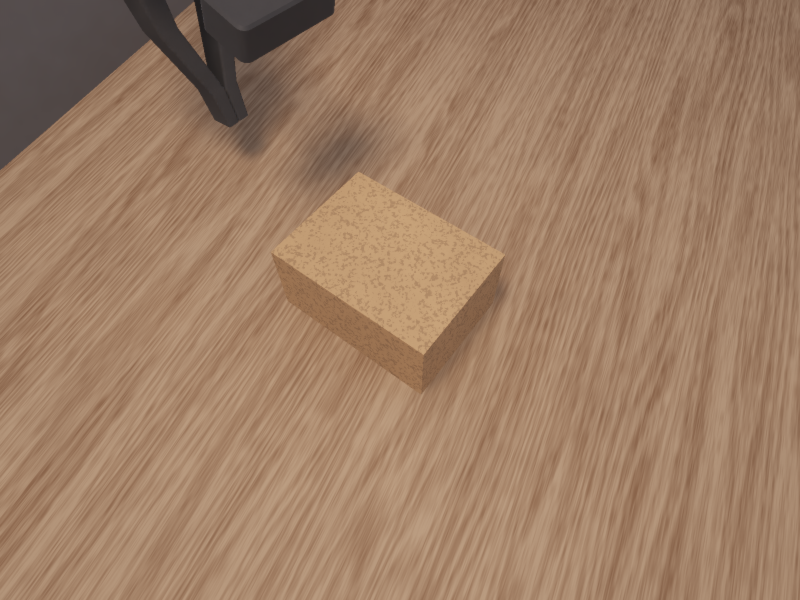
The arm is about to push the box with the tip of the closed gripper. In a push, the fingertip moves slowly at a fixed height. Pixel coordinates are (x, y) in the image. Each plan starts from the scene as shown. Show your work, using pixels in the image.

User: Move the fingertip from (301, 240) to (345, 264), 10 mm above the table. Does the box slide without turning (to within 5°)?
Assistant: Center of mass: (388, 279)
Looking along the push, its line passes 4 mm left of the center of mass.
That leaves almost no lever to turn it.
Answer: Yes

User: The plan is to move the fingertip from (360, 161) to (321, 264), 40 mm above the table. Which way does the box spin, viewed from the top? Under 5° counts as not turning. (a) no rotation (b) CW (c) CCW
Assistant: Center of mass: (388, 279)
Looking along the push, its line passes 43 mm right of the center of mass.
Pushing on the right turns it counterclockwise.
Answer: c

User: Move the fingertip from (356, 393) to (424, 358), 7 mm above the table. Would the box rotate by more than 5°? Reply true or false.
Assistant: Center of mass: (388, 279)
Looking along the push, its line passes 52 mm right of the center of mass.
Pushing on the right turns it counterclockwise.
Answer: true
